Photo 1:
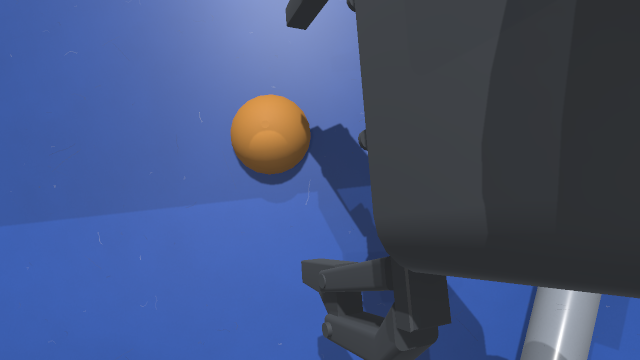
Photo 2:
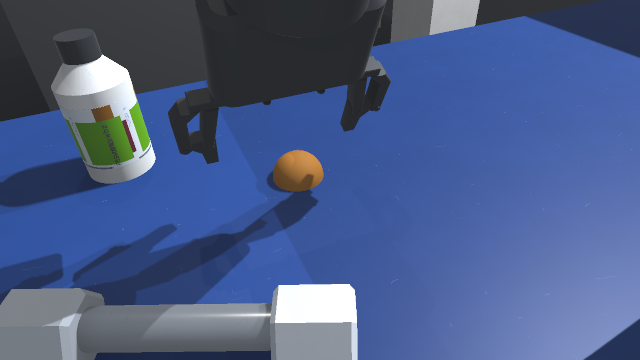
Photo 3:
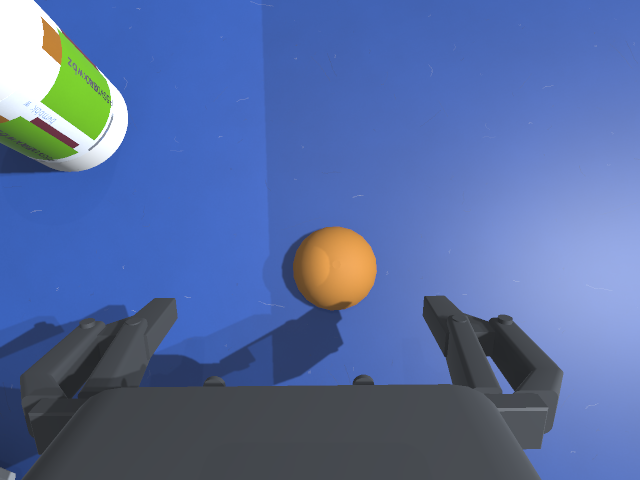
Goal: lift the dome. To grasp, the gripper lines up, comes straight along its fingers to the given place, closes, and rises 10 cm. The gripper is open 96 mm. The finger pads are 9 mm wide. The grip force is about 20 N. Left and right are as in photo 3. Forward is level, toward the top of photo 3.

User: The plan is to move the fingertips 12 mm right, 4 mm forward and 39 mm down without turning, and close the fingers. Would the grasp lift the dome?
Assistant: No

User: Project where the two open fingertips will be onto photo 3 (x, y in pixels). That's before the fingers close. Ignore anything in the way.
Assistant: [230, 297] and [427, 296]

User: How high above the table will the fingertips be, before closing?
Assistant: 11 mm

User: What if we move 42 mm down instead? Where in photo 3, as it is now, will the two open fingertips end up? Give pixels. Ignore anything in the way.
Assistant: [205, 307] and [401, 305]

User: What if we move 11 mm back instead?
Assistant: [175, 336] and [424, 334]

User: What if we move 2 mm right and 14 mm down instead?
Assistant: [191, 307] and [418, 306]

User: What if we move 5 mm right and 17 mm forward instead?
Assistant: [191, 265] and [434, 264]

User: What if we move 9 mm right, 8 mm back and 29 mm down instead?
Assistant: [217, 324] and [427, 323]

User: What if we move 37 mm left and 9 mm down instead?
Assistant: [92, 308] and [327, 306]
